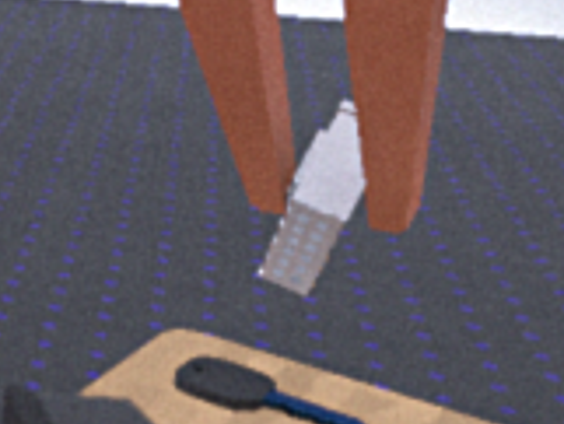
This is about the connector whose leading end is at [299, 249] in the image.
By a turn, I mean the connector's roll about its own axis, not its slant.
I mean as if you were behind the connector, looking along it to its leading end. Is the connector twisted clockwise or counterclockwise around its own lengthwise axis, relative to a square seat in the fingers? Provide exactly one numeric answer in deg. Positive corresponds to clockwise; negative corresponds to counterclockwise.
-22.1
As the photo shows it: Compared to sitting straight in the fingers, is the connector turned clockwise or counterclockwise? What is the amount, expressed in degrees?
22.1 degrees clockwise
